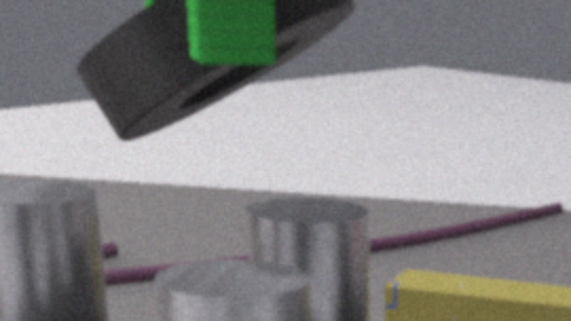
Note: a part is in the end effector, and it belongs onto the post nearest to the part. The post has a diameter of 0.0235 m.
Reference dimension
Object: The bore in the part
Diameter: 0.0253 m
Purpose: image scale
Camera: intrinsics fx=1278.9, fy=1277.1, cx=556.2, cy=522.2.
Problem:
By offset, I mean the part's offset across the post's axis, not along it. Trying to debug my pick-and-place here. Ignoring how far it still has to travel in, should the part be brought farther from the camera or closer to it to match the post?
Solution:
Farther

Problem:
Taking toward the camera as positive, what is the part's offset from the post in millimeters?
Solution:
3.2 mm

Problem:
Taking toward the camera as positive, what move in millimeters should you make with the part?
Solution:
-3.2 mm

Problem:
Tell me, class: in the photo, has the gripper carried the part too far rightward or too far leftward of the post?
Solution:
It has carried it too far leftward.

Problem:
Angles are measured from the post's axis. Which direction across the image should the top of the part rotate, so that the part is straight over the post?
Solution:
Right

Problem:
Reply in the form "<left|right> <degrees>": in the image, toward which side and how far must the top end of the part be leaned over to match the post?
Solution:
right 30

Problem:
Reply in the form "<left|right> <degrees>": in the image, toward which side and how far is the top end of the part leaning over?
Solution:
left 30

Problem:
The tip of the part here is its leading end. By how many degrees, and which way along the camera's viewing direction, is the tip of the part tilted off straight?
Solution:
12° toward the camera

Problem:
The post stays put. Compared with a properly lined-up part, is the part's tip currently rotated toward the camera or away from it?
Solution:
The tip is rotated 12° toward the camera.

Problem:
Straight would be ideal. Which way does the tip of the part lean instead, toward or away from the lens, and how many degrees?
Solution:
Toward the lens, 12°
